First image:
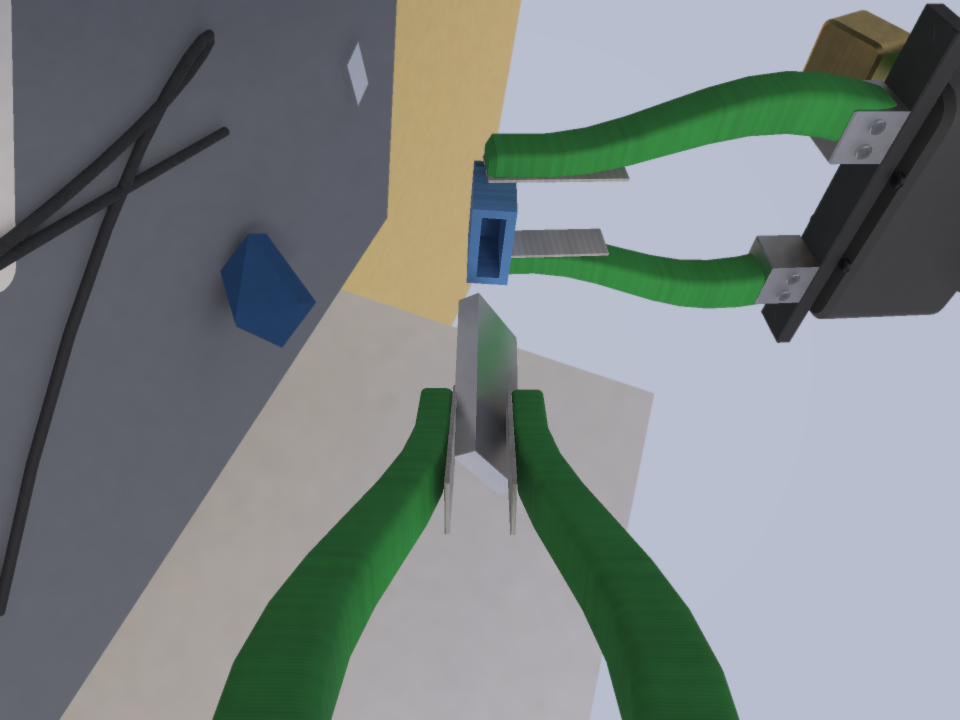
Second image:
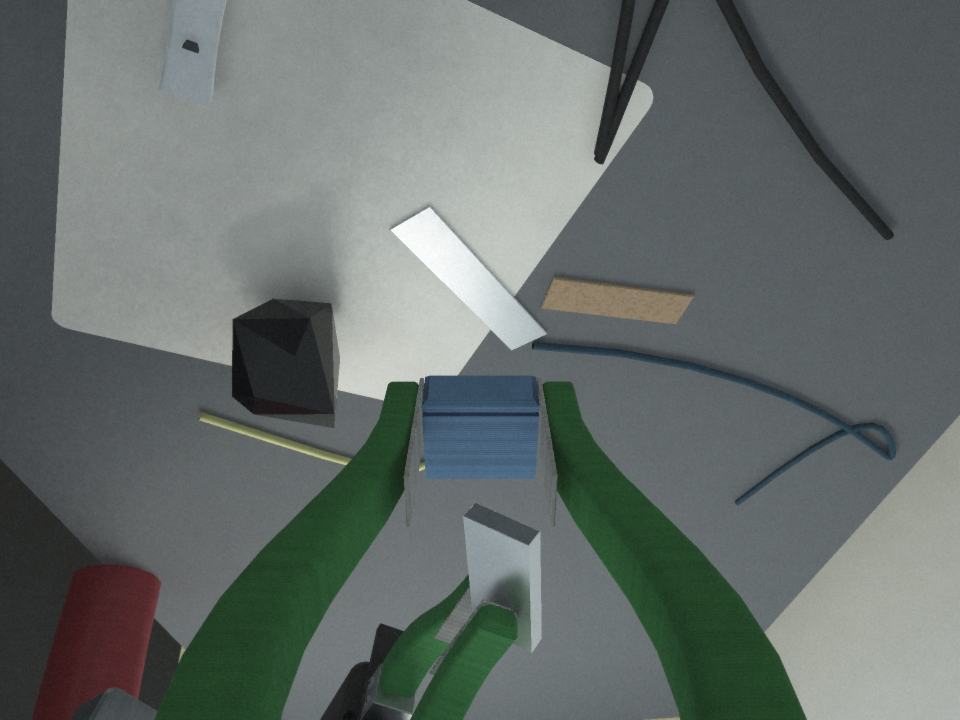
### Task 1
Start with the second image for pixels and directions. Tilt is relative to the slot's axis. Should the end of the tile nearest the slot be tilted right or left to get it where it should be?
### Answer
right
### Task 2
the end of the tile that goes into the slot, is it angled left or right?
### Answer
left
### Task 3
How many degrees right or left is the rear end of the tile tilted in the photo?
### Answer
3° right.
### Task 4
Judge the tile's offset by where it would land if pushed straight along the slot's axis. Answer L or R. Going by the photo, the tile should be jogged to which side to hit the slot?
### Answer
L
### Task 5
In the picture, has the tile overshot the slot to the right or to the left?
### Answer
It has overshot to the right.
